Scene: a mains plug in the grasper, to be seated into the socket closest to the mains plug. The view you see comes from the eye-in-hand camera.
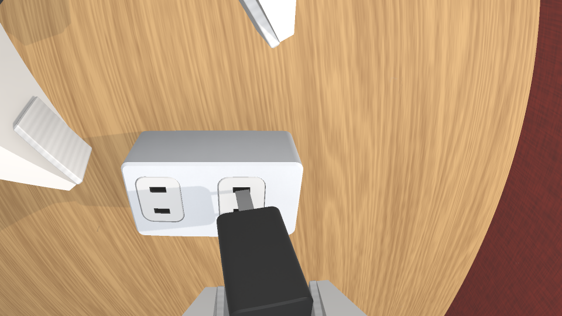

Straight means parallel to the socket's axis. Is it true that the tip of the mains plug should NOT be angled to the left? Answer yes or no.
yes
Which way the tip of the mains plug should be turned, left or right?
It should be turned to the right.
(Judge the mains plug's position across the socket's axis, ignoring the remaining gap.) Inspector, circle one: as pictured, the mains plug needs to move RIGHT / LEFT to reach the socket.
Left
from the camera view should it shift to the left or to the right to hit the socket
to the left
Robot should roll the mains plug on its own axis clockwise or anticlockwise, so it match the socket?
clockwise
